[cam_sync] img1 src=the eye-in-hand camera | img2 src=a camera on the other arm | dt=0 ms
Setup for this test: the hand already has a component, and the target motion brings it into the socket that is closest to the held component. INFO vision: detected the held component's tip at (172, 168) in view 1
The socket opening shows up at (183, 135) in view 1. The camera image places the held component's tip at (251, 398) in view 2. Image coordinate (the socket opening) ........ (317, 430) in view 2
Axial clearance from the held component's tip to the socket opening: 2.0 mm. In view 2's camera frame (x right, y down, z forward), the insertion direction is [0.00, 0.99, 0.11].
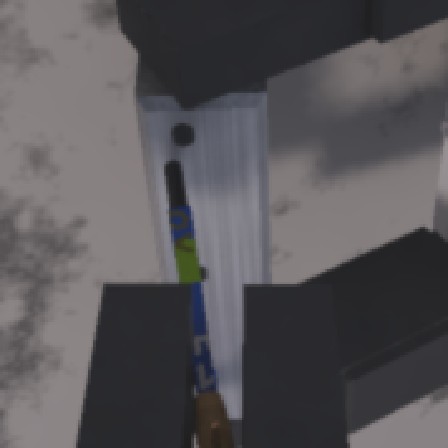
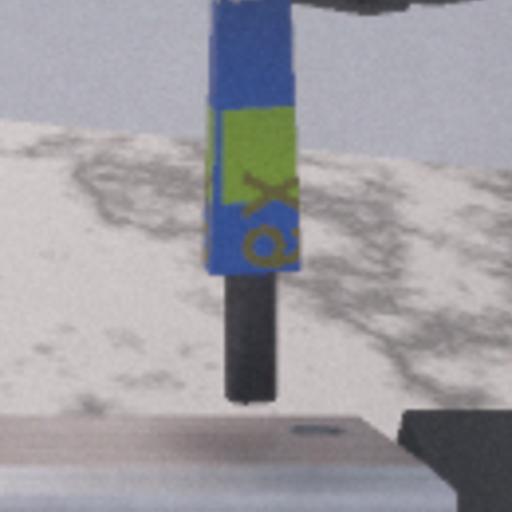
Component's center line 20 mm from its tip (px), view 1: (190, 286)
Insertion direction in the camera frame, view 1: [0.01, -0.70, 0.71]
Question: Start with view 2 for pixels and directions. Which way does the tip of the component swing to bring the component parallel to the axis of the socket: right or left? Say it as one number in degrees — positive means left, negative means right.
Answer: 1
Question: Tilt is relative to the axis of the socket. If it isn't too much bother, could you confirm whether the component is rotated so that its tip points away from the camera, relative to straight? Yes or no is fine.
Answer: Yes
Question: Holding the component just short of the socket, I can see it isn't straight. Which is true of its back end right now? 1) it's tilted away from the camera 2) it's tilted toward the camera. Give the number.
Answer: 2
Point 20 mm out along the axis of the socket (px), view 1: (177, 246)
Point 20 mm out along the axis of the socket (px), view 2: (325, 149)
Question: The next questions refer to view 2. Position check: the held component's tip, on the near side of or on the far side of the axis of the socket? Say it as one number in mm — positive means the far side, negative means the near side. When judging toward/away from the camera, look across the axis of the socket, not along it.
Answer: 0.5
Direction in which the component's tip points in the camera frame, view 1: [-0.14, -0.73, 0.67]
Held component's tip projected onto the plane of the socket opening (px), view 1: (173, 158)
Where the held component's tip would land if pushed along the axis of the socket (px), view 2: (250, 425)
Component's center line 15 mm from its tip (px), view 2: (251, 195)
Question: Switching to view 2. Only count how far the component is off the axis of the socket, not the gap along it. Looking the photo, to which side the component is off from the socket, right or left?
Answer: Left
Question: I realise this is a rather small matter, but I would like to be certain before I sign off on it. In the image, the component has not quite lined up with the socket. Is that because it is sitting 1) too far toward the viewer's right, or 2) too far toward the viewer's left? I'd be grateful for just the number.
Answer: 2
